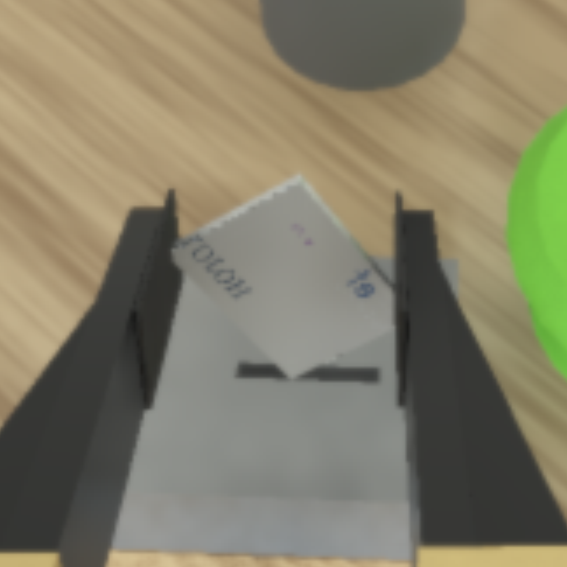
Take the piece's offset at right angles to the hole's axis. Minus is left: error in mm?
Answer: 8 mm

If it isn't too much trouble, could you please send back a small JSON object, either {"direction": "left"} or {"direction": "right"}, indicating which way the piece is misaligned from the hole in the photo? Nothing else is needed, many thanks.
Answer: {"direction": "right"}

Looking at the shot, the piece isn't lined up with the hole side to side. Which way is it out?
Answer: Right

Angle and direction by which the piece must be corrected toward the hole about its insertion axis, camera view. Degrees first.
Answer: 4° clockwise

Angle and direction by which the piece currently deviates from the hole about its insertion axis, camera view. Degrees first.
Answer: 4° counterclockwise

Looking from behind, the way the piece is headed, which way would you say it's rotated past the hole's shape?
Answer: Counterclockwise.

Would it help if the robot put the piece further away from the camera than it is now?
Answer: Yes

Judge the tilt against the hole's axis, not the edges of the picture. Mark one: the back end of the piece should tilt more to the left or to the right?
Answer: right
